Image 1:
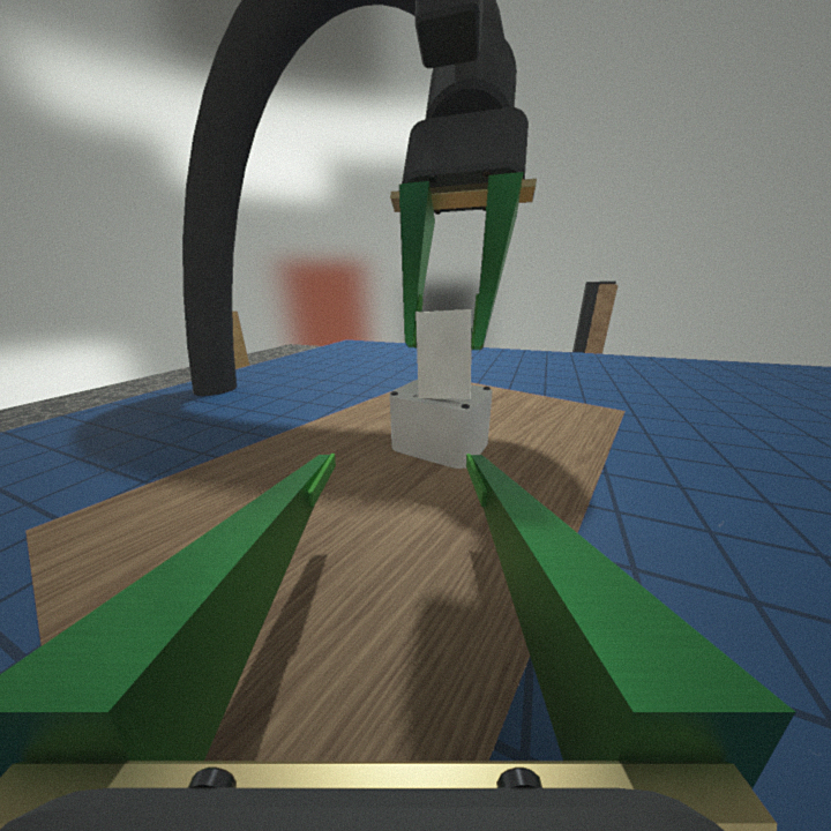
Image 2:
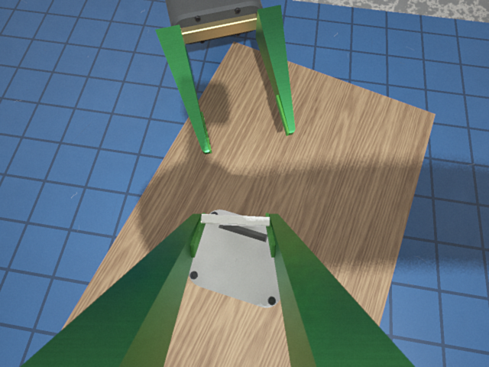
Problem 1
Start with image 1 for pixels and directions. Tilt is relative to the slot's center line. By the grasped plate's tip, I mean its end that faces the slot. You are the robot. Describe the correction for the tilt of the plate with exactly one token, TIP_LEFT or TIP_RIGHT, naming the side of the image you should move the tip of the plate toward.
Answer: TIP_LEFT
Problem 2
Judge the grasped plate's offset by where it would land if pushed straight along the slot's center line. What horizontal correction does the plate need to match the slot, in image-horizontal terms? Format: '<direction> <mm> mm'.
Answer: left 5.1 mm
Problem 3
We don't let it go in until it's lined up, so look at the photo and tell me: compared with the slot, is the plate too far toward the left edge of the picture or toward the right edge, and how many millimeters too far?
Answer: Toward the right edge, 5.1 mm
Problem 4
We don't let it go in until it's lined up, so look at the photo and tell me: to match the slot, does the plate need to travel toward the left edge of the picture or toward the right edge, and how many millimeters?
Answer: Toward the left edge, 5.1 mm
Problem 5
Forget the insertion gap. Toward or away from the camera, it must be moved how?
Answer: Away from the camera
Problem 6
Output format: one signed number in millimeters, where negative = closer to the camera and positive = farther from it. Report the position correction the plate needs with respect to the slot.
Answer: 6.4
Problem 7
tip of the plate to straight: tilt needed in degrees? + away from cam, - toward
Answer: +8.0°
